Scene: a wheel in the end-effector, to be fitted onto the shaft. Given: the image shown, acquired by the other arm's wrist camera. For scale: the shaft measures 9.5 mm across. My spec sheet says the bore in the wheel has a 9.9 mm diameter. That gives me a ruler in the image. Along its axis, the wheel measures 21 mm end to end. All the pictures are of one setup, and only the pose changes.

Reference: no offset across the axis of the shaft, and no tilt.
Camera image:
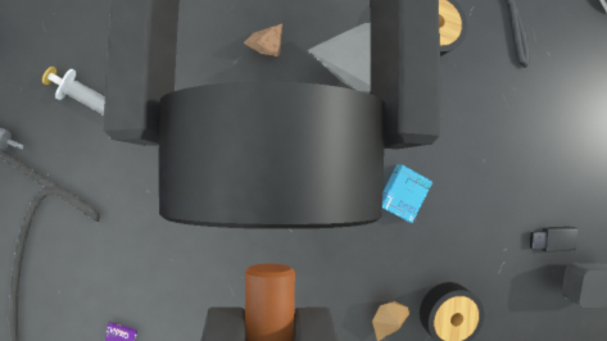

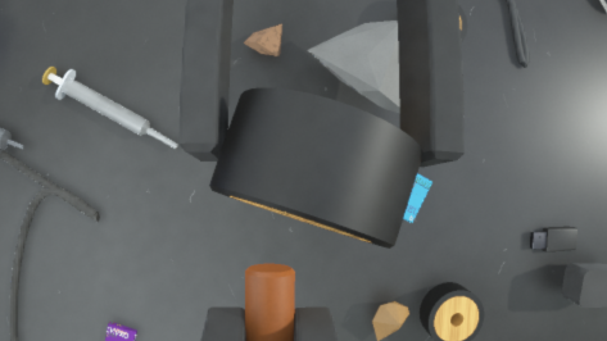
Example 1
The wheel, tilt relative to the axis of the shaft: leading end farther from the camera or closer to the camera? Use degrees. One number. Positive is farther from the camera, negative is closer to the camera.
-7

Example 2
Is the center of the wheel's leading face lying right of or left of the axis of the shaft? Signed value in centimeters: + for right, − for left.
0.6

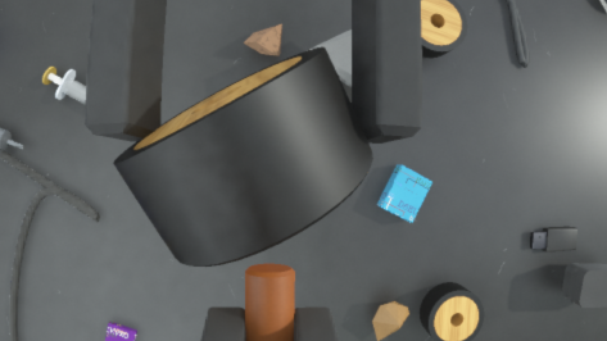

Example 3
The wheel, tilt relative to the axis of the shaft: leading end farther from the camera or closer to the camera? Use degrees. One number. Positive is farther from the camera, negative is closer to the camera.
18

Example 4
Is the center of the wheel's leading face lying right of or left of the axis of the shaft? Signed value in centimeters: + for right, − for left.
0.0

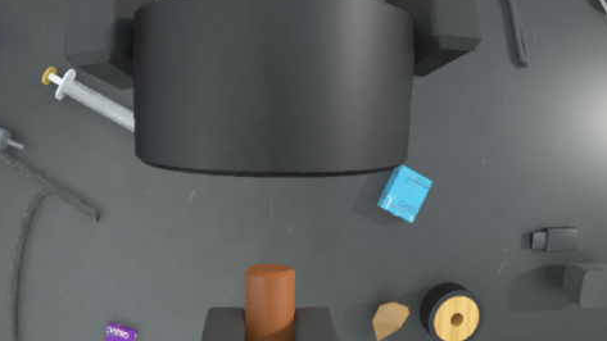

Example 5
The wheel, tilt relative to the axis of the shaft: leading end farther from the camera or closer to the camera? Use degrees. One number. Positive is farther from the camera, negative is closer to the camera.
10

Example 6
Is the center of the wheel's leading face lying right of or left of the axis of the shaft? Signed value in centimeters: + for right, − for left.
0.0

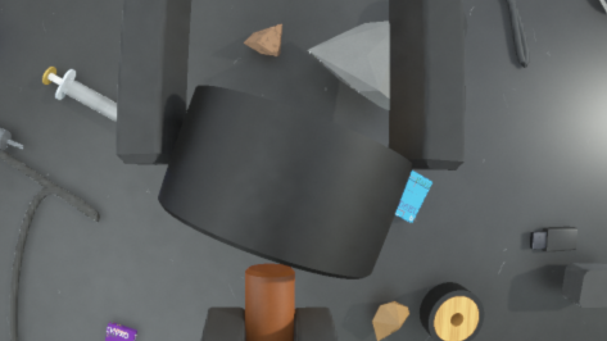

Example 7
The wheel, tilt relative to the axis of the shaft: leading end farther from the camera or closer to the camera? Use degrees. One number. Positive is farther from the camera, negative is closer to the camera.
1

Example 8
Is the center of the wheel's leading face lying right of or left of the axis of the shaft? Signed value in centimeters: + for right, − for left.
-0.1

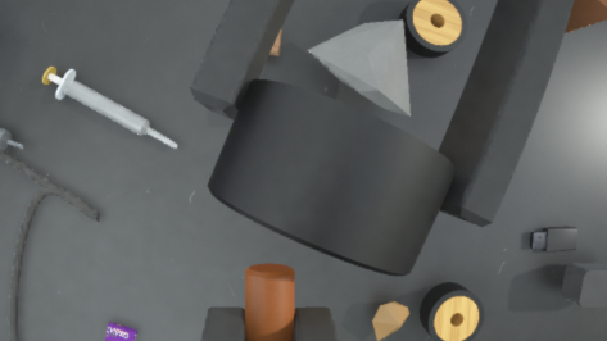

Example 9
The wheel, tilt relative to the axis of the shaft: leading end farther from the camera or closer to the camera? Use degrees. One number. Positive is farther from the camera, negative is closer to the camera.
1

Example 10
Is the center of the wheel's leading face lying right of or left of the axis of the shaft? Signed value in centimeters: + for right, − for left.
0.7

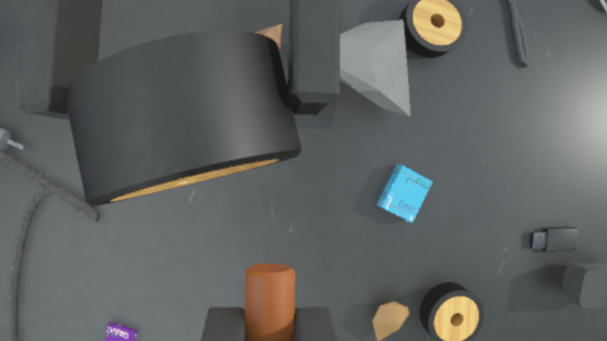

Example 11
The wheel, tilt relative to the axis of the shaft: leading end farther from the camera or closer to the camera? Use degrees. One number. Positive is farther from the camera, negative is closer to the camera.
-2

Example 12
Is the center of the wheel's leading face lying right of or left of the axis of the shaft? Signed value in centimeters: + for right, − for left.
-1.4

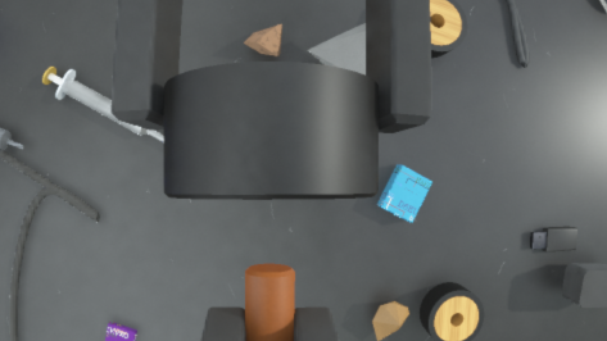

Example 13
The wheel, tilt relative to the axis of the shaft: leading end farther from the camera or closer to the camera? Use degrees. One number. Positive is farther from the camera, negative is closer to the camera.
-1

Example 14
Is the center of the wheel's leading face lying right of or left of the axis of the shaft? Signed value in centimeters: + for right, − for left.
0.0
